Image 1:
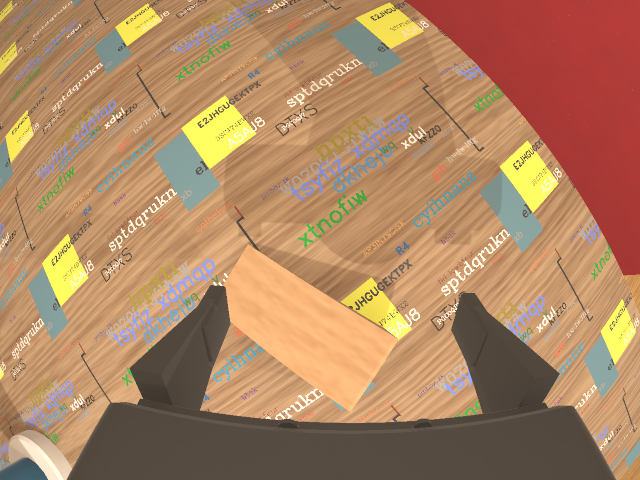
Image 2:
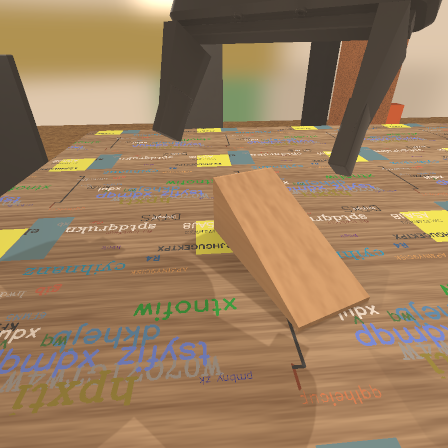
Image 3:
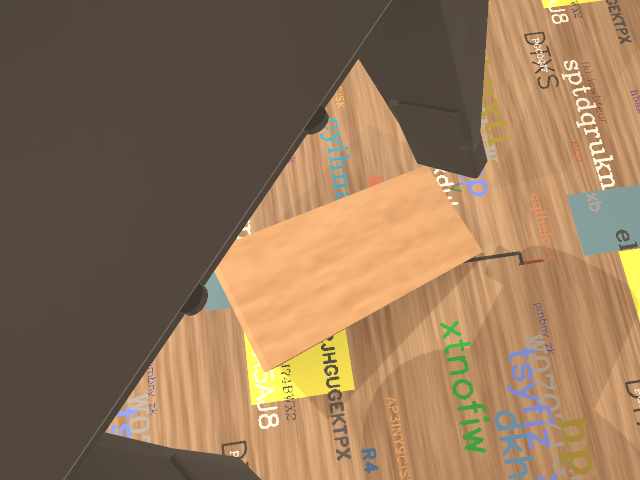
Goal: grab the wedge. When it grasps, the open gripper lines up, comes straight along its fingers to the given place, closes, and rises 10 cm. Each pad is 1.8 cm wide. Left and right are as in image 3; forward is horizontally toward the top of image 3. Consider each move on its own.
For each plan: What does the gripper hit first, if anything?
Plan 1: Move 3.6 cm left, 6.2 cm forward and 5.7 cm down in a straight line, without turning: Nothing
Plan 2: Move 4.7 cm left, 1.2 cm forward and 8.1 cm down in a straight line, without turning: The wedge
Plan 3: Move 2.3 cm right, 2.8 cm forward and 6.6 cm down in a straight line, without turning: The wedge
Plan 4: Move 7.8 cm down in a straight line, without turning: The wedge
